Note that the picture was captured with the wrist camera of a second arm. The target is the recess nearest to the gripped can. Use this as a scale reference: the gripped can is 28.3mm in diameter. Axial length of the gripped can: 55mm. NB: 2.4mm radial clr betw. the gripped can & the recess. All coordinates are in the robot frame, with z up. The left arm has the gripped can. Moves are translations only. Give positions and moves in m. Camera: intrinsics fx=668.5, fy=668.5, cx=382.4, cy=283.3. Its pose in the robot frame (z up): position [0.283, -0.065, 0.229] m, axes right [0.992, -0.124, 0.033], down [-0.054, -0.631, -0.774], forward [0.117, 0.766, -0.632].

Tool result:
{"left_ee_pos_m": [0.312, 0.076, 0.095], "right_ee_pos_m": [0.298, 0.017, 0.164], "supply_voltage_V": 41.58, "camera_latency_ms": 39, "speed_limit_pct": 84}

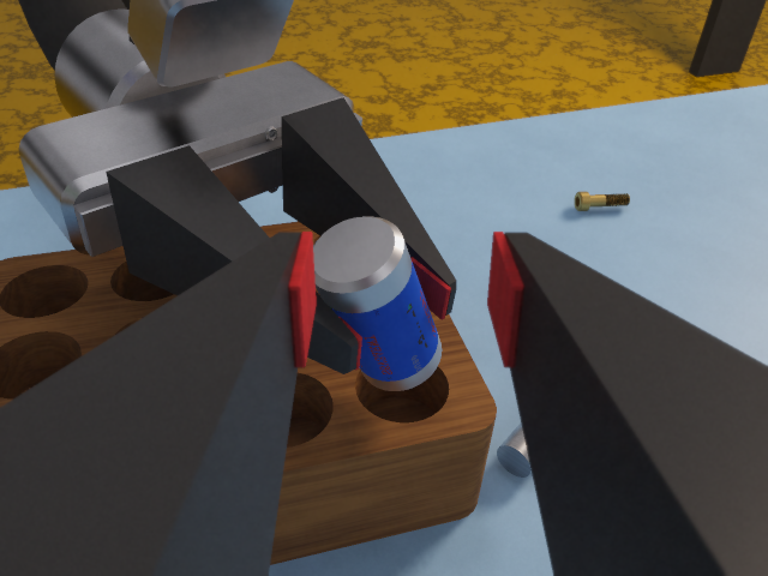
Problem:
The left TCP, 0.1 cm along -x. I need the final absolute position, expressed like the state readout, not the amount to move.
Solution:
[0.311, 0.076, 0.095]
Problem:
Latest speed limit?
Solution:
84%
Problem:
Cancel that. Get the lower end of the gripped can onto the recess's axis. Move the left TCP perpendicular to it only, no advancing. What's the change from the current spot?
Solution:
[0.001, 0.001, 0.000]
